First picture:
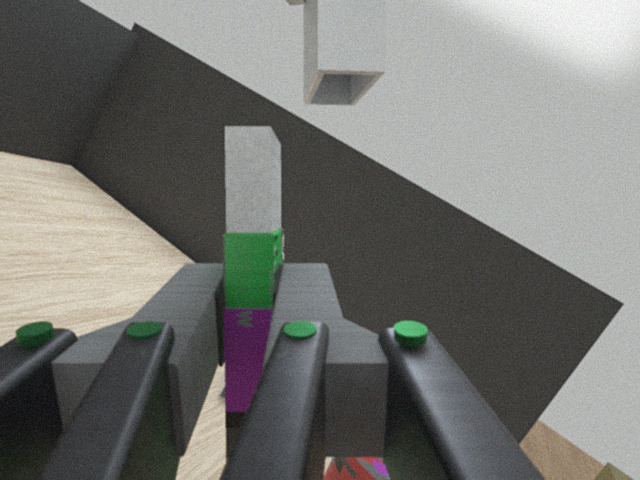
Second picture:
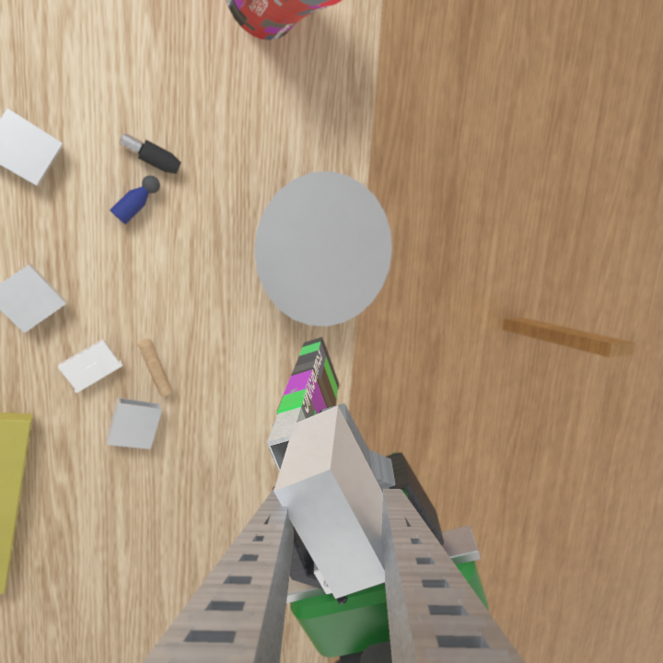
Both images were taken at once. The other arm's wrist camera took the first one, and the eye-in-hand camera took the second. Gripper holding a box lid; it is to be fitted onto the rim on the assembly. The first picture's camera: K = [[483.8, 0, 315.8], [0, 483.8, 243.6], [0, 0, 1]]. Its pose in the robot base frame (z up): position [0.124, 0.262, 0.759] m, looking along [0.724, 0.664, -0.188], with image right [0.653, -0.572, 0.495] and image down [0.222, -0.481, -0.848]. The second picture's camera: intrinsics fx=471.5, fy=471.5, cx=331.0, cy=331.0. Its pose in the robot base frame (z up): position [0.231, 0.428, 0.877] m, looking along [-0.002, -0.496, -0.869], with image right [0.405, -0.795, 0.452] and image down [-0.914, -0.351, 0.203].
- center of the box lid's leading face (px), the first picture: (339, 91)
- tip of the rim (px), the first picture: (256, 136)
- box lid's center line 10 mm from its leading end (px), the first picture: (339, 45)
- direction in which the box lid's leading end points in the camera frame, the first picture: [0.00, 1.00, 0.07]
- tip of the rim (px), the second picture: (294, 473)
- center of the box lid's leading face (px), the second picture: (339, 459)
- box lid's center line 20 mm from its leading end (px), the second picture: (335, 503)
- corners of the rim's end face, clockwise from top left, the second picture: (266, 442), (292, 434), (320, 504), (295, 510)
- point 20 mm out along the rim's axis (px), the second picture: (283, 515)
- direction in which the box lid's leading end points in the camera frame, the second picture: [0.07, -0.27, 0.96]
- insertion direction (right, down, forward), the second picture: [0.07, -0.27, 0.96]
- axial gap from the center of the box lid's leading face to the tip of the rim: 11 mm
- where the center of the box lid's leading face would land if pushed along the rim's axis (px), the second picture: (341, 439)
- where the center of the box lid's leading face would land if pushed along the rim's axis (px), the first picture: (339, 141)

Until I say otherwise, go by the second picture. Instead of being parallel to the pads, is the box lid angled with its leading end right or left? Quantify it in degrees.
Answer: right, 3 degrees

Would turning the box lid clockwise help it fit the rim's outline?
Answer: Yes.

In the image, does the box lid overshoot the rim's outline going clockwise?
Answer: No.

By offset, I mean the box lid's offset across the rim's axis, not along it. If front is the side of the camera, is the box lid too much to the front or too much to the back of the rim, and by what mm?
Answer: Too much to the front, 15 mm.

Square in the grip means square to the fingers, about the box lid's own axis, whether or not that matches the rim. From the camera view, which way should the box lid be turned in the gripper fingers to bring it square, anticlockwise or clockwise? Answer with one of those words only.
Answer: clockwise

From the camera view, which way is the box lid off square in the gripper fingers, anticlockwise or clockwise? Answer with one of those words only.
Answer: anticlockwise

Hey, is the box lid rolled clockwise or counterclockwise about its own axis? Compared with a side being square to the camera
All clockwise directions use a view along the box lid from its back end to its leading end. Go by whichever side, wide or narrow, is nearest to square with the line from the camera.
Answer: counterclockwise
